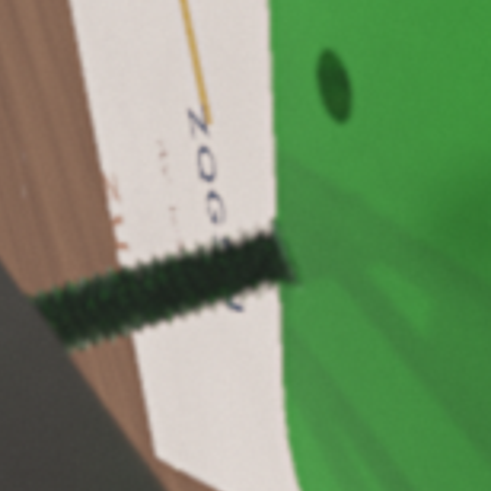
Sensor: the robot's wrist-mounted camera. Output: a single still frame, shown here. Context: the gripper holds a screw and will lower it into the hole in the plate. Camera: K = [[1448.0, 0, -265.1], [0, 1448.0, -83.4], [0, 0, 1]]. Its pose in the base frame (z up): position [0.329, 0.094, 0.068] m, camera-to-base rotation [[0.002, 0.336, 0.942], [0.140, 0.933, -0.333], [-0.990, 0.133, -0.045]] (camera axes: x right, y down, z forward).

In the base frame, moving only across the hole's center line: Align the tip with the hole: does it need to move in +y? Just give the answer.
no

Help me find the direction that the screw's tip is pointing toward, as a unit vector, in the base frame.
[-0.39, -0.12, -0.91]

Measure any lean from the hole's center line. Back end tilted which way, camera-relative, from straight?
Away from the camera.

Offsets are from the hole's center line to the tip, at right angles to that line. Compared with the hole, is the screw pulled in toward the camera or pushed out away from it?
Pulled in

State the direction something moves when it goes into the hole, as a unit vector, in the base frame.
[0.00, 0.00, -1.00]

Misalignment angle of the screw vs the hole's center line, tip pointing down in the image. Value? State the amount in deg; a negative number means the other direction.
-9

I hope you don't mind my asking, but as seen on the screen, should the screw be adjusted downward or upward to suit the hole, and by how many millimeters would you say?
Upward, 10.4 mm

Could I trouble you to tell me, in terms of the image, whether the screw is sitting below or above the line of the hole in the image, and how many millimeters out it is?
Below, 10.4 mm
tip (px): [290, 251]
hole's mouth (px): [333, 86]
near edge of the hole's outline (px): [350, 82]
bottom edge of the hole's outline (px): [342, 124]
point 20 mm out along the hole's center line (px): [49, 126]
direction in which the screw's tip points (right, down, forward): [0.89, -0.37, -0.29]
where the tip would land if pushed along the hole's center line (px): [375, 238]
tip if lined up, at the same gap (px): [251, 98]
